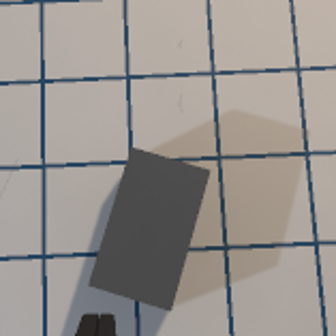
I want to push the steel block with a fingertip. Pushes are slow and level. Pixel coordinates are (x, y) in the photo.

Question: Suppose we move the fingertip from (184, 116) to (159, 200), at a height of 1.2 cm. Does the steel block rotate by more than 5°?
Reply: No.
